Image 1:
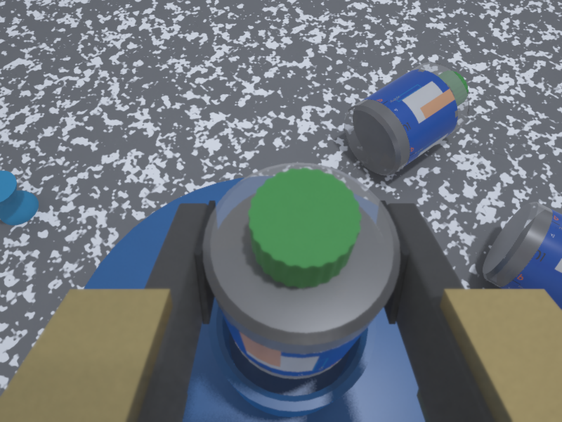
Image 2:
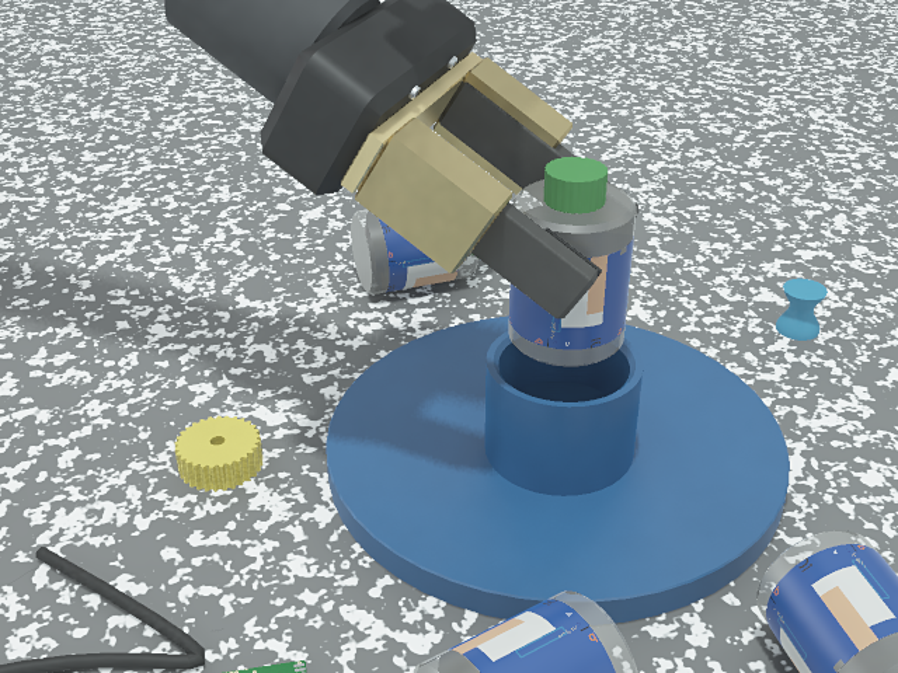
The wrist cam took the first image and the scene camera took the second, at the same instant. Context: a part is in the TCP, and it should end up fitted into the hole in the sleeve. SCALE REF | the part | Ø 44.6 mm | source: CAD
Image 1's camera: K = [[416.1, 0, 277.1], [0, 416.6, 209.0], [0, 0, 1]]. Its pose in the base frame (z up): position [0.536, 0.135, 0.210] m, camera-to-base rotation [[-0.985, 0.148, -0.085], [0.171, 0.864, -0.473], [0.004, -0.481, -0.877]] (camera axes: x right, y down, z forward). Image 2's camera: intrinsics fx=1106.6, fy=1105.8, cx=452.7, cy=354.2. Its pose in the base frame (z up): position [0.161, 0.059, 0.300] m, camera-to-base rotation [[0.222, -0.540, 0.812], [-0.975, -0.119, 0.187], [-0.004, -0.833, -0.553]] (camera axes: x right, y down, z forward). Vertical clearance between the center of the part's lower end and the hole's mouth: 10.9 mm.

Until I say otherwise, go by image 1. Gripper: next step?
It's lined up and straight, so guide it straight in.
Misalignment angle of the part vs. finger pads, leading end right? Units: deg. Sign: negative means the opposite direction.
0
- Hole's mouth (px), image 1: [292, 318]
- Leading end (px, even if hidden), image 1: [293, 310]
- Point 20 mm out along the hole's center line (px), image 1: [294, 303]
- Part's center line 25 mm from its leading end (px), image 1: [295, 287]
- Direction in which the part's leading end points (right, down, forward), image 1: [0.00, 0.48, 0.88]
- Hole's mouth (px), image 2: [564, 360]
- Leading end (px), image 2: [565, 337]
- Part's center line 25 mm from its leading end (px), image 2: [569, 281]
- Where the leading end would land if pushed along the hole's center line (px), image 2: [564, 360]
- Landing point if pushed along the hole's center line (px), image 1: [292, 318]
